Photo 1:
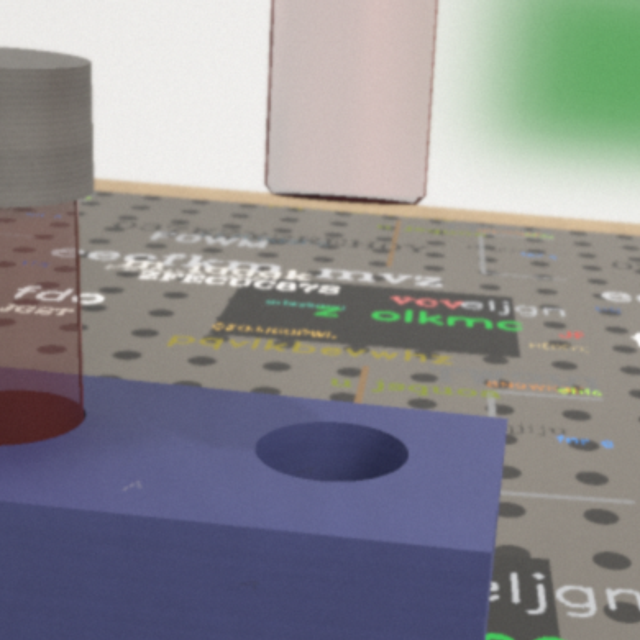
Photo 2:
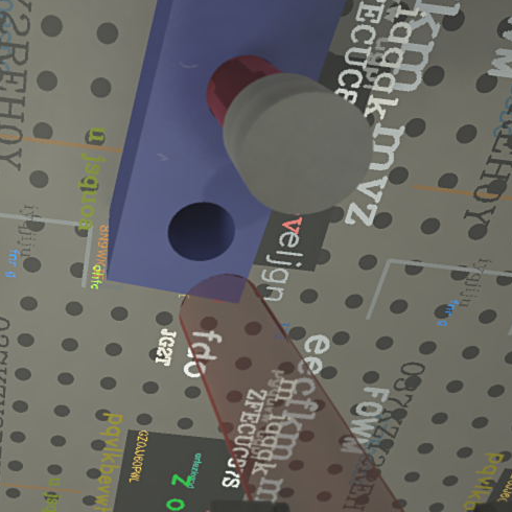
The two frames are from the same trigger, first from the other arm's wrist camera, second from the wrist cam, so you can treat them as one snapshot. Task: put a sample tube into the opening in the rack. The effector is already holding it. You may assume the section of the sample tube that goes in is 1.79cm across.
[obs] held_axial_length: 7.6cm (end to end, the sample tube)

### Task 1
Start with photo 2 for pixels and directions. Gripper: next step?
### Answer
Tilt the sample tube's tail end 8 degrees left and 3 degrees closer to the camera, pivoting on its leading end. Move the sample tube 1 mm right. Then slide it straight in.
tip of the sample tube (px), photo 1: [345, 199]
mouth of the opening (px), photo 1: [332, 450]
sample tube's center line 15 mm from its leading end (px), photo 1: [352, 59]
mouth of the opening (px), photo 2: [201, 232]
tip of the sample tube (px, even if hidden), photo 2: [218, 306]
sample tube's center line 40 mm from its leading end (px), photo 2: [318, 500]
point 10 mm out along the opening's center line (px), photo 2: [207, 252]
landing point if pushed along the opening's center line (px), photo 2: [197, 232]
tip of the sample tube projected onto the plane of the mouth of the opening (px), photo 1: [332, 454]
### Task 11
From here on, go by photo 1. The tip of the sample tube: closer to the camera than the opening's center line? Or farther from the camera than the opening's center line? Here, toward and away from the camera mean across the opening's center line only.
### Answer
closer
